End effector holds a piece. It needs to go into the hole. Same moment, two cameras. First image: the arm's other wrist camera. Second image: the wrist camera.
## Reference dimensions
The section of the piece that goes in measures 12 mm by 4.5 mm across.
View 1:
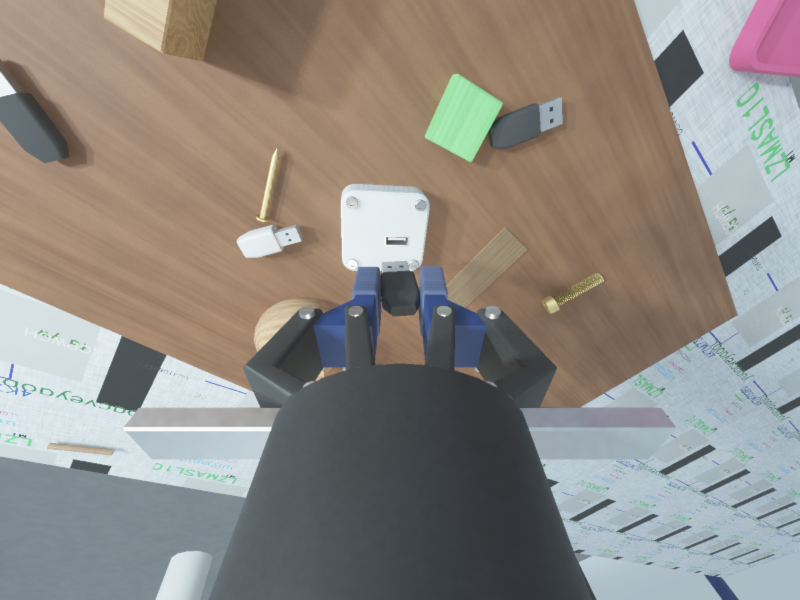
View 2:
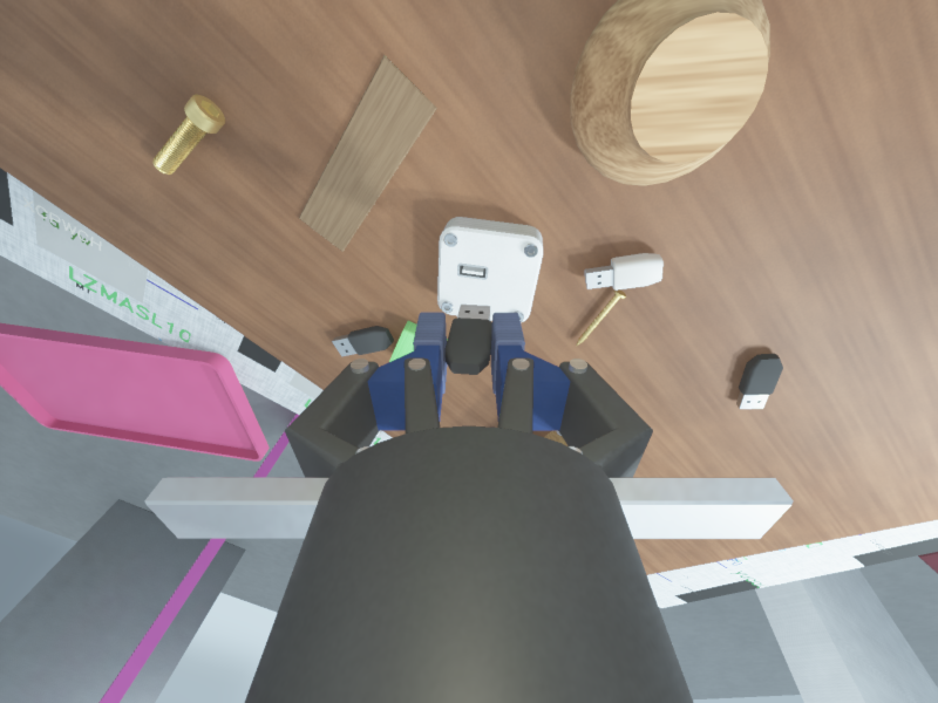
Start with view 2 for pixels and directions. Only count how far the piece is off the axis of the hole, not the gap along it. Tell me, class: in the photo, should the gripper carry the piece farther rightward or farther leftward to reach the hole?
It should carry it farther leftward.

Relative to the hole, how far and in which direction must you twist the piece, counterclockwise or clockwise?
Twist it 4.8° clockwise.

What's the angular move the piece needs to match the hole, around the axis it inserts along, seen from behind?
4.8 degrees clockwise

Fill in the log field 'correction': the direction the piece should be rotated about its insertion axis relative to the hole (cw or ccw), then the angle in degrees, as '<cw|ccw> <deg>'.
cw 4.8
